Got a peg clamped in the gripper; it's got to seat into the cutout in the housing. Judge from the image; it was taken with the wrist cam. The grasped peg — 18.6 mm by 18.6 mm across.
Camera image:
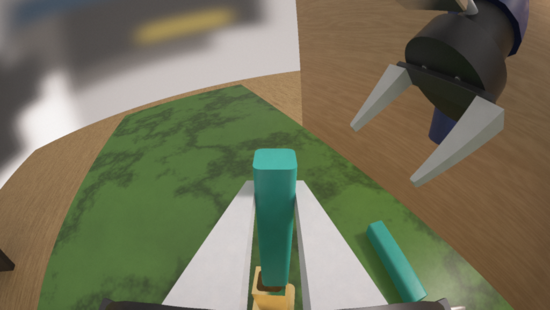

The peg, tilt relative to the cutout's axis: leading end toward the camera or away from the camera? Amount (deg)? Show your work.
If it were straight, the peg would be seen about 26° from end-on
It's seen about 29° from end-on
Its back end leans 29 - 26 = 3° away from the camera, so its leading end points toward the camera
Final answer: toward, 3°
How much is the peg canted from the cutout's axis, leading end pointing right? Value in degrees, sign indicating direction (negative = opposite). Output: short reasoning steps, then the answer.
Leading end at (275, 275)
50 mm back along its center line: (275, 233)
If it were straight, that would be at (267, 238)
The difference has a component of 8.2 px right
At about 1.75 px/mm, that's 8.2 / 1.75 = 4.7 mm
Its back end leans asin(4.7 / 50) = 5° that way, so its leading end points left
Final answer: -5
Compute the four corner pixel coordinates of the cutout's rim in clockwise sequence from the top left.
(259, 269), (283, 270), (281, 292), (255, 290)
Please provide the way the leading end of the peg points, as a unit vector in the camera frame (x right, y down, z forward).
[0.00, 0.88, 0.48]
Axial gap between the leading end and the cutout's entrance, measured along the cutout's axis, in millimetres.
3.9 mm
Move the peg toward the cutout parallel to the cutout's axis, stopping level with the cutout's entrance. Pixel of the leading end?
(275, 277)
